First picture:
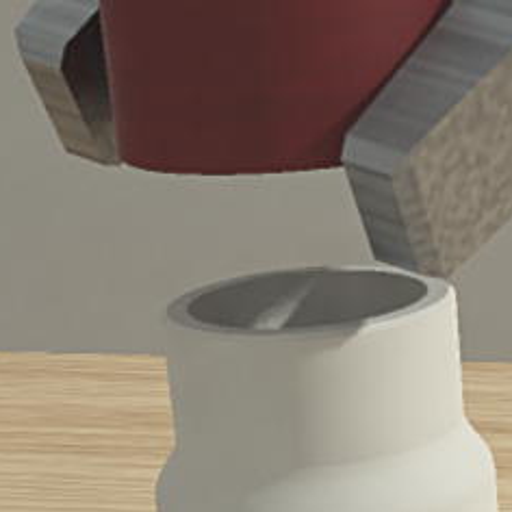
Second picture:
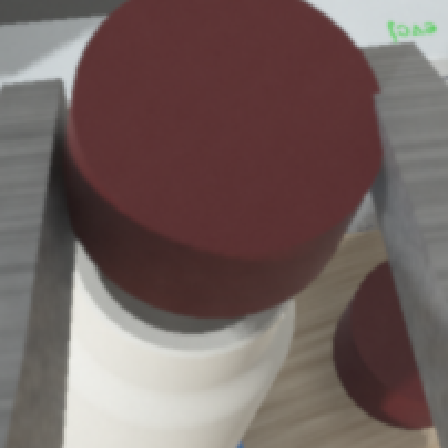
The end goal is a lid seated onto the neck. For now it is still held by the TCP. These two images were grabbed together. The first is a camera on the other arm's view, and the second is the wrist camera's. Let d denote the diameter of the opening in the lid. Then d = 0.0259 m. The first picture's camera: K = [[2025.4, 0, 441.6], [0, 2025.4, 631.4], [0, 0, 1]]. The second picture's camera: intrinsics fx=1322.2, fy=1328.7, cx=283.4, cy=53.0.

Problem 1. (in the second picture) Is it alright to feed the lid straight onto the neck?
Yes. It's lined up and straight, so slide it straight on.
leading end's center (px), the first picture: (291, 144)
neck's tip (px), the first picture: (307, 297)
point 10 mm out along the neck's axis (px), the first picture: (296, 180)
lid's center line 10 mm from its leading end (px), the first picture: (279, 19)
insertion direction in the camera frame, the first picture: [0.07, 0.92, 0.39]
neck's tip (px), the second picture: (187, 241)
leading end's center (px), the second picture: (207, 182)
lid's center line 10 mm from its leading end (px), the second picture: (223, 132)
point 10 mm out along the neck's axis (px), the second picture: (201, 198)
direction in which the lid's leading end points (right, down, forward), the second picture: [-0.20, 0.54, 0.82]
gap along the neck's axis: 13 mm
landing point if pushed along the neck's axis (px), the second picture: (188, 240)
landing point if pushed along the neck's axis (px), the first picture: (306, 298)
